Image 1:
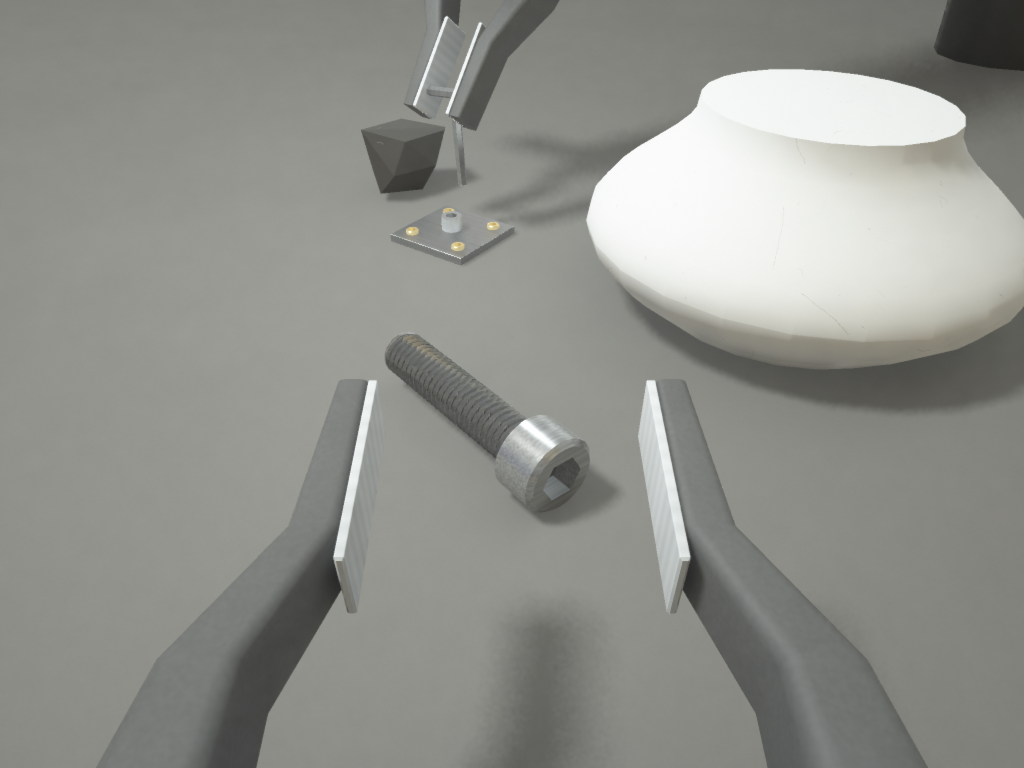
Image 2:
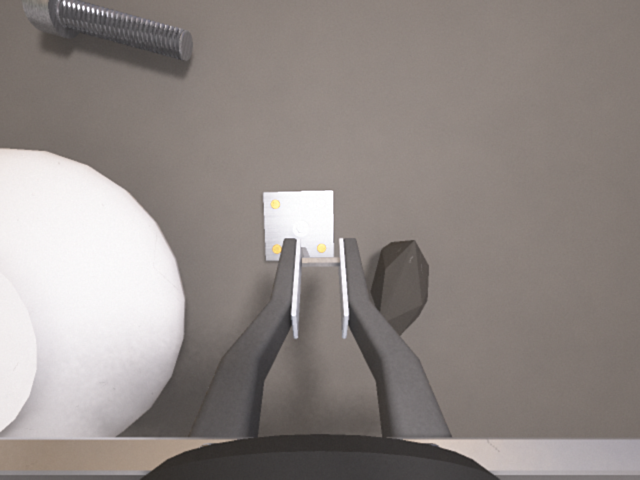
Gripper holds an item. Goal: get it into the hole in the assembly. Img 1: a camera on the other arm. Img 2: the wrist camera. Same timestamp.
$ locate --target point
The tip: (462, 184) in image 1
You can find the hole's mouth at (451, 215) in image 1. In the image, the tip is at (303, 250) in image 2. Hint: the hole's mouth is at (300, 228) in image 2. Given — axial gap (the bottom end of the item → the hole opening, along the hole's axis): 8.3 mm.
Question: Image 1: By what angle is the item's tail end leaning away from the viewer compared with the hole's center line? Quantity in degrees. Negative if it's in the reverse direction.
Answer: 3

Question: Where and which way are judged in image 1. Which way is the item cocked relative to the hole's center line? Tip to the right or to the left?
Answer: right

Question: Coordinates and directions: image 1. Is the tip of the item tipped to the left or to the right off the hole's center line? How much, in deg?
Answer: right, 4°

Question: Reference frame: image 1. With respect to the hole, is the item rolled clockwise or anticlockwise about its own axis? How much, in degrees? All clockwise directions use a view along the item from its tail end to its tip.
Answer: Unclear from this view: somewhere between 10° clockwise and 21° anticlockwise. I'd look again from closer, or from another side.

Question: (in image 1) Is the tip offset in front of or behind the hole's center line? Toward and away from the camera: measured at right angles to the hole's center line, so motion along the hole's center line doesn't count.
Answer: behind

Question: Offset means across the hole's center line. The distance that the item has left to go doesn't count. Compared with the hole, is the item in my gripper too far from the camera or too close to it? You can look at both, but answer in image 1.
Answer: It's too far from the camera.
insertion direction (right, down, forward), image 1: [-0.01, 0.81, 0.59]
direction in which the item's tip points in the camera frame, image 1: [0.06, 0.83, 0.55]
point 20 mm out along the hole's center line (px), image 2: (297, 232)
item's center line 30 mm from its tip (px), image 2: (306, 261)
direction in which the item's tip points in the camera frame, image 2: [-0.09, -0.09, 0.99]
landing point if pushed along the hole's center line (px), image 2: (304, 247)
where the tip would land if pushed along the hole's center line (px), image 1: (463, 206)

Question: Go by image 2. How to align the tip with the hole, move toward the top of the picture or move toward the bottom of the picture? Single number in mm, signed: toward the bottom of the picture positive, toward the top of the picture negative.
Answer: -8.6

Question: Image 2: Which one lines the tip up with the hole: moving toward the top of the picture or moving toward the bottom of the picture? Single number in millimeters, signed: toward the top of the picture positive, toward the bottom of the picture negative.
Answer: 8.6
